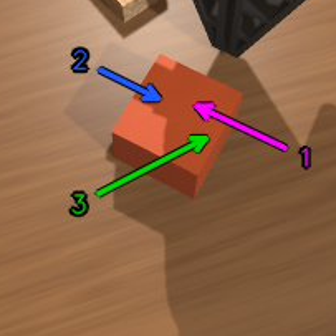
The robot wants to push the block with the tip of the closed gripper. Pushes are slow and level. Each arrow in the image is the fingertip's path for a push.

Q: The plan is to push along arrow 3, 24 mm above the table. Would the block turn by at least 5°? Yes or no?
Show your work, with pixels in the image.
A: The push goes from (98, 193) to (205, 138).
In the image, it goes mostly right.
The center of mass is at (177, 127). Projected to the push's height, it's at (177, 118).
The push's line passes below the center of mass.
Pushing right, below the center of mass, turns it counterclockwise.
Answer: Yes
